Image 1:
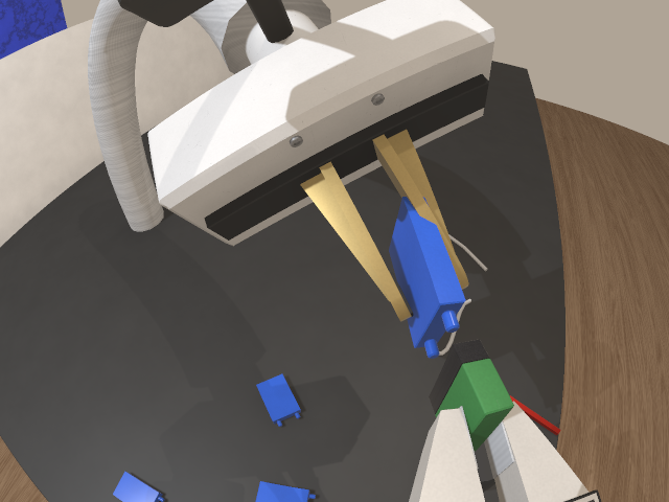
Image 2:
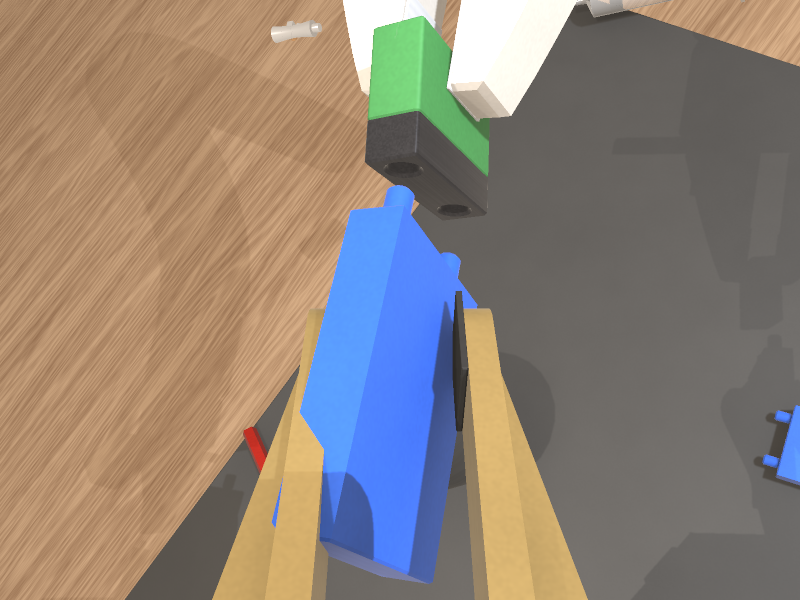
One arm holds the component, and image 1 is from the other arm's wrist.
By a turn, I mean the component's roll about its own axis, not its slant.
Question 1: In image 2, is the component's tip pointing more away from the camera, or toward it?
Away
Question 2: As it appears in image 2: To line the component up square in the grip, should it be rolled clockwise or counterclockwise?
Clockwise
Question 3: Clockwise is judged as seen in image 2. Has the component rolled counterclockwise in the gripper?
Yes
